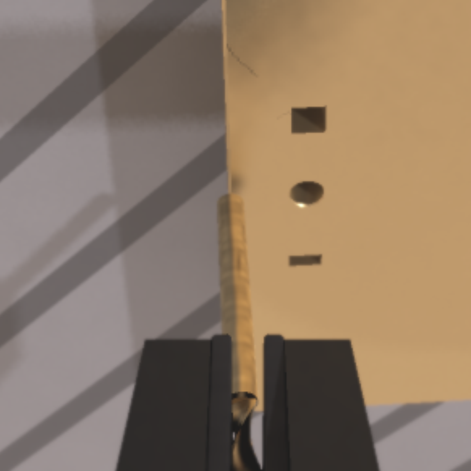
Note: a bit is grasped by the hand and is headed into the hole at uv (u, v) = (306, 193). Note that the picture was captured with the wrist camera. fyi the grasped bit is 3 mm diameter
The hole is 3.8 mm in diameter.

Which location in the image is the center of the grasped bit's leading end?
[230, 201]
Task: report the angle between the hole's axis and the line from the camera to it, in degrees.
48.5
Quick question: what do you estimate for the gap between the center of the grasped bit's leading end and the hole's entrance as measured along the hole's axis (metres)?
0.0012
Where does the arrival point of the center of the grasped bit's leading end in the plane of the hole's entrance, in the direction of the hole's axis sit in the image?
[229, 193]
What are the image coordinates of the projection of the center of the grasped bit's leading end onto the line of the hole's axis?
[308, 202]
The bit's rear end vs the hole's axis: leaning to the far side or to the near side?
Near side
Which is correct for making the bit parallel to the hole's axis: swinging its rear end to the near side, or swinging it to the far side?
Far side
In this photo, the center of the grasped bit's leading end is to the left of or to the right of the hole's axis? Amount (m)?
0.0086 m left
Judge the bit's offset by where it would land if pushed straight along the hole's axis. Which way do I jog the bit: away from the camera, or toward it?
away
